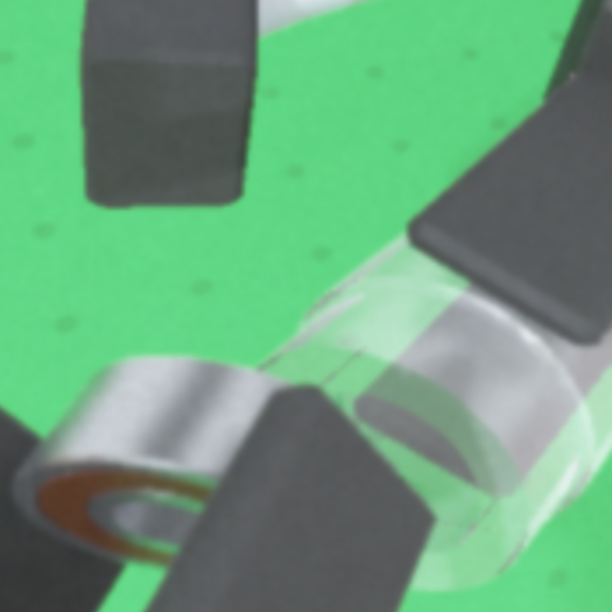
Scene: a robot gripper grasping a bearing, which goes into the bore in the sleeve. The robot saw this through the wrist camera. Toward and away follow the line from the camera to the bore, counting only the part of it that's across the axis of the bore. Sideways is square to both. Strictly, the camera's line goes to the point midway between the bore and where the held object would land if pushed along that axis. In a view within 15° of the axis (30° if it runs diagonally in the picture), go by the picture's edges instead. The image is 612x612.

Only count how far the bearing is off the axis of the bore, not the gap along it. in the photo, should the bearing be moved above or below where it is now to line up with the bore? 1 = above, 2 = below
2

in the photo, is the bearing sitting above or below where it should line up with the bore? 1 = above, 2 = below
1

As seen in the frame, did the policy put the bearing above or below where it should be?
Above

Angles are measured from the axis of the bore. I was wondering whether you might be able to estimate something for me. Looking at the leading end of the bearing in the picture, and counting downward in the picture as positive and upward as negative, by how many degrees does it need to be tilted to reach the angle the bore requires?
+20°

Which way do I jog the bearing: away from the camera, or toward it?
away
